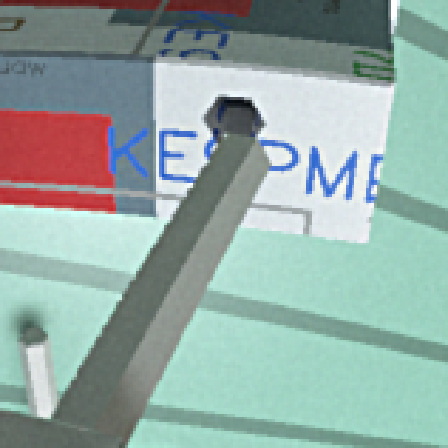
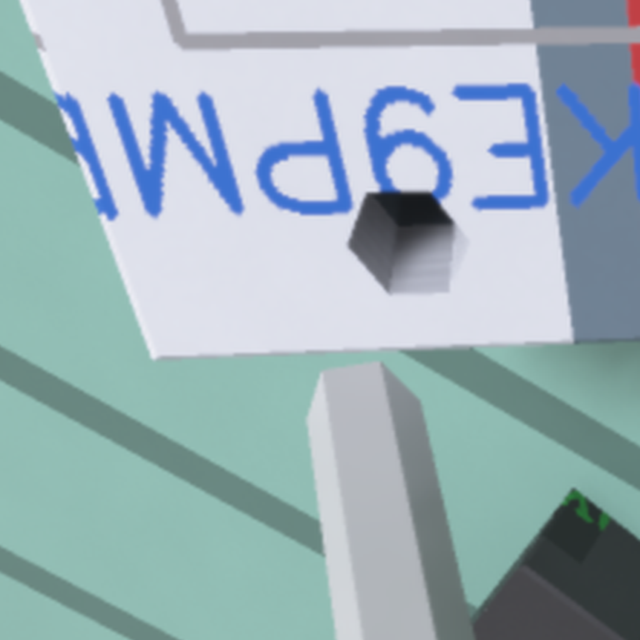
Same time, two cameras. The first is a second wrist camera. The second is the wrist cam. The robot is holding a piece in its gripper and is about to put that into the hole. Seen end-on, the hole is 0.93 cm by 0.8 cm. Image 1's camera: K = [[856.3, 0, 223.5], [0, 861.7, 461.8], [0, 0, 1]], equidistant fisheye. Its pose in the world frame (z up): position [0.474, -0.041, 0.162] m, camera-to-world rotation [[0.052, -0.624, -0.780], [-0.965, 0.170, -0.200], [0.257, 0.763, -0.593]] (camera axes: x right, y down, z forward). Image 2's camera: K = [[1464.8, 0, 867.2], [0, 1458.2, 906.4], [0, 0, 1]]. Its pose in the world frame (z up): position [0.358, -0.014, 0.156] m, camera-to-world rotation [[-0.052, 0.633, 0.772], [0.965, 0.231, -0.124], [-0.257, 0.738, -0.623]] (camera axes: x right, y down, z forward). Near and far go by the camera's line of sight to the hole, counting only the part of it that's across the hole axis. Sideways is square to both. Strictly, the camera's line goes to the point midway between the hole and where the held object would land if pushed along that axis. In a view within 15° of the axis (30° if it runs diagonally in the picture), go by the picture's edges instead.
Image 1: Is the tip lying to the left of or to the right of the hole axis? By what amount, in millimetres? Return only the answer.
right, 2 mm

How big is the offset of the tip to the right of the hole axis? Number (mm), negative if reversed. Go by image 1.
2

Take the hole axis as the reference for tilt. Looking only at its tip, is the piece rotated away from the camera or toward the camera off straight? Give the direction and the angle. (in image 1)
Toward the camera, 2°

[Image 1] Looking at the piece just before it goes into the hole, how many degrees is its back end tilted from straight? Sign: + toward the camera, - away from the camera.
-2°

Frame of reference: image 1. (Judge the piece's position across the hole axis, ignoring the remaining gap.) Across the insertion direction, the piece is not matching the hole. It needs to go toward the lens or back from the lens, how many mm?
Back from the lens, 4 mm.

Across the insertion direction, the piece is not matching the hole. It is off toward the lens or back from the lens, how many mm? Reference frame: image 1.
Toward the lens, 4 mm.

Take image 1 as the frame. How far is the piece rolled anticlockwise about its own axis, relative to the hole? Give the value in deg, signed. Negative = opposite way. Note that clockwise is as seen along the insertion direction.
2

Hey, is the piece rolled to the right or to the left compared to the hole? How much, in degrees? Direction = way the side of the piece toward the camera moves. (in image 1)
left, 2°
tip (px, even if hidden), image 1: [242, 156]
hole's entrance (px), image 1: [233, 121]
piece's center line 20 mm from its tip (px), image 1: [189, 248]
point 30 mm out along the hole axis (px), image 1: [199, 244]
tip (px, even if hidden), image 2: [363, 406]
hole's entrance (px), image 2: [408, 243]
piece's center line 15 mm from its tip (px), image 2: [385, 525]
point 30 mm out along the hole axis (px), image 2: [382, 468]
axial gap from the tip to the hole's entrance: 16 mm
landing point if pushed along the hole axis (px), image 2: [378, 294]
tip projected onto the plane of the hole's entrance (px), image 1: [256, 99]

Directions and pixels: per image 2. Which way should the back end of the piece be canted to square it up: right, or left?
It should be canted left.
